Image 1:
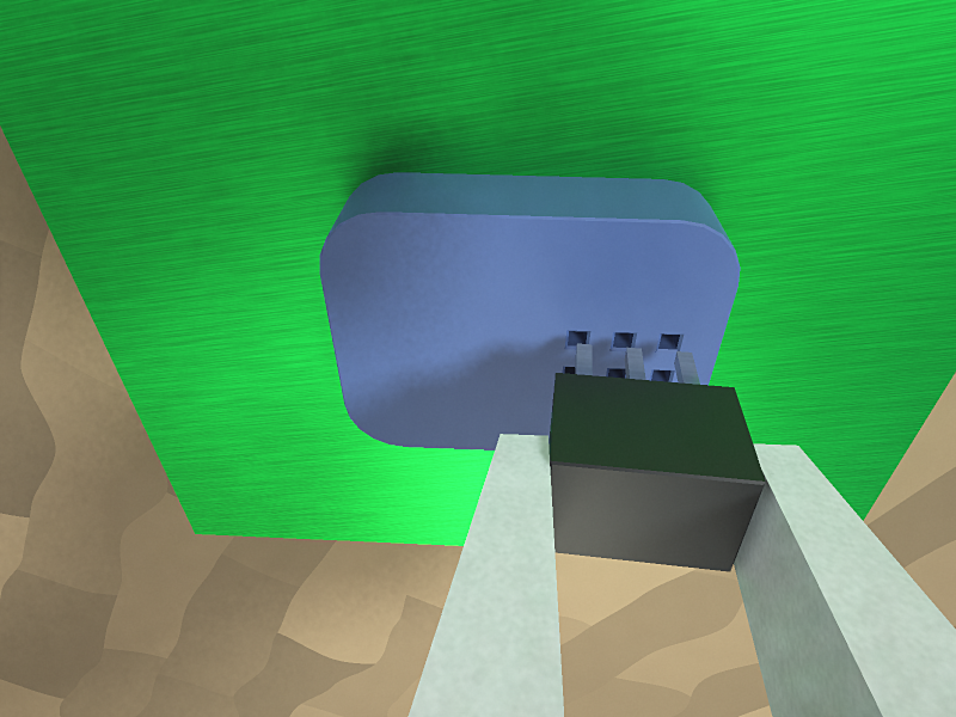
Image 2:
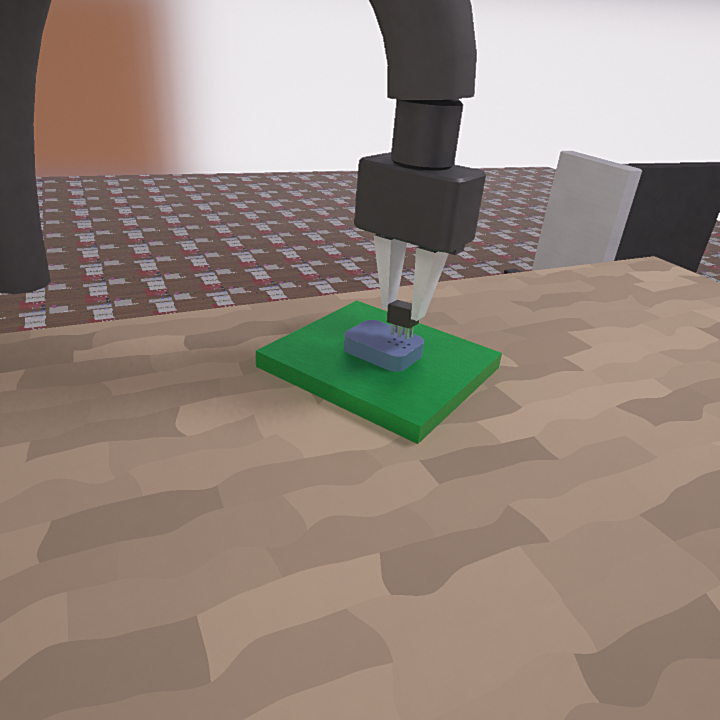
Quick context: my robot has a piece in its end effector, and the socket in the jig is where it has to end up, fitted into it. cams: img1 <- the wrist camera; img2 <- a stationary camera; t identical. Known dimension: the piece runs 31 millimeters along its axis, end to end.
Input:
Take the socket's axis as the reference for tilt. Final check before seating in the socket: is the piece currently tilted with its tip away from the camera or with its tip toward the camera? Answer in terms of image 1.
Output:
It is tilted with its tip 4° away from the camera.
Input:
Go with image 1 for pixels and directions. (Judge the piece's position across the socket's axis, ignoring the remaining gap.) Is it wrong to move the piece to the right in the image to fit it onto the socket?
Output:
Yes
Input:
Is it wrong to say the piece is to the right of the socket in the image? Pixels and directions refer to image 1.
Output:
No
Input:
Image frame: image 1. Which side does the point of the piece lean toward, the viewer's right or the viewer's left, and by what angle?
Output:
The viewer's right, 3°
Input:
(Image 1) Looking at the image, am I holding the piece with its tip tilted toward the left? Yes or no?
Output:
No
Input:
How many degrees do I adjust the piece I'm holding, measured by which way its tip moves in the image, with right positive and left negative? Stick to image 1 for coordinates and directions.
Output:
-3°
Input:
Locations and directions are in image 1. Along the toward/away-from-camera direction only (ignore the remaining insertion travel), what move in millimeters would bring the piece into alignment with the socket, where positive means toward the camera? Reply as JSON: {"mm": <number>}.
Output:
{"mm": -2.4}
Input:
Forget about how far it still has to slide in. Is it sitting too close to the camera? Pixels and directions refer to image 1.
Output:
Yes
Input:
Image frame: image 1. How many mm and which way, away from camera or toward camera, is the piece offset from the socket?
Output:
2.4 mm toward the camera.
